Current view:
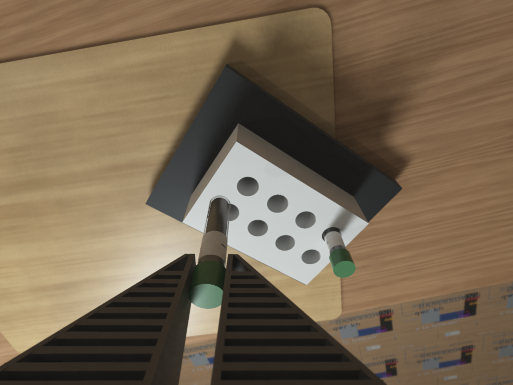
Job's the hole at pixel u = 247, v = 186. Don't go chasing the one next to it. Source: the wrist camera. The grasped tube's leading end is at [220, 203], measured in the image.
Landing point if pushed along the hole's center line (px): [224, 174]
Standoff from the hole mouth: 28.2 mm

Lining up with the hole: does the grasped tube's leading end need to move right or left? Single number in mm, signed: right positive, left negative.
12.4

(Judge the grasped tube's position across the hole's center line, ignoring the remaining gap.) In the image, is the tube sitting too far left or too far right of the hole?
Left
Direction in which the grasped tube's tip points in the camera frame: [-0.02, -0.53, 0.85]

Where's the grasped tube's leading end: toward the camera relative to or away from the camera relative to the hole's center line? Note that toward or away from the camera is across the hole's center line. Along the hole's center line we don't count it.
Toward

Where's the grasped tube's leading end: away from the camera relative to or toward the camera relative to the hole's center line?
Toward
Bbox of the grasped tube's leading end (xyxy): [210, 195, 229, 211]
